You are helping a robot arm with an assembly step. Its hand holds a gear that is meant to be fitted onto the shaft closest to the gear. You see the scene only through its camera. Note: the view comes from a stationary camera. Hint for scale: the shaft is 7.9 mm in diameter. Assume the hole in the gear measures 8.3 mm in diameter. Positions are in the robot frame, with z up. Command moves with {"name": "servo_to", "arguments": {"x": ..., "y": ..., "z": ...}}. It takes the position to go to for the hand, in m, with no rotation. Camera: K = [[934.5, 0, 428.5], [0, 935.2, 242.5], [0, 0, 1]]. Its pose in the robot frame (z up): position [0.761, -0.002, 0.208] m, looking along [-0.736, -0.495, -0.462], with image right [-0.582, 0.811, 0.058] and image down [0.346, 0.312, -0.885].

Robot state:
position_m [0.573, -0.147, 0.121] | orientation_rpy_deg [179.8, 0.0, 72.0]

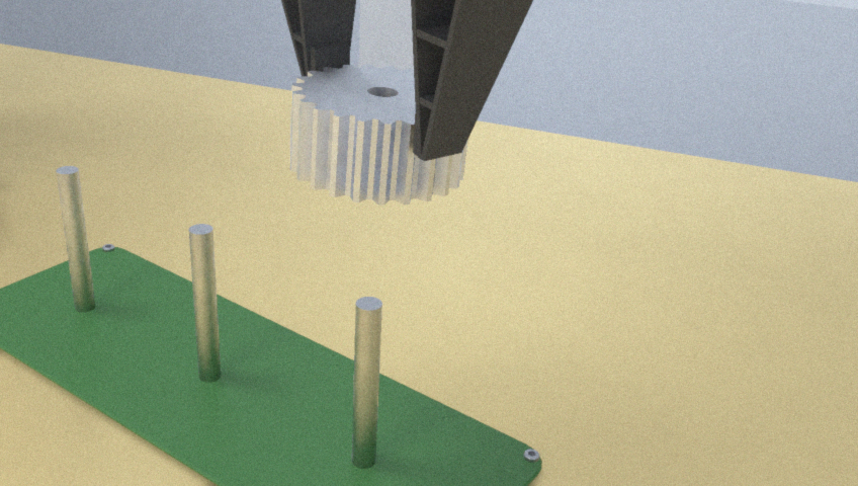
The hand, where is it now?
[0.573, -0.147, 0.121]

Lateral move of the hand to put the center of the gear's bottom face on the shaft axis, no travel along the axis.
{"name": "servo_to", "arguments": {"x": 0.573, "y": -0.148, "z": 0.121}}

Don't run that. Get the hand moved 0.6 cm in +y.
{"name": "servo_to", "arguments": {"x": 0.573, "y": -0.141, "z": 0.121}}

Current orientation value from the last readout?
[179.8, 0.0, 72.0]
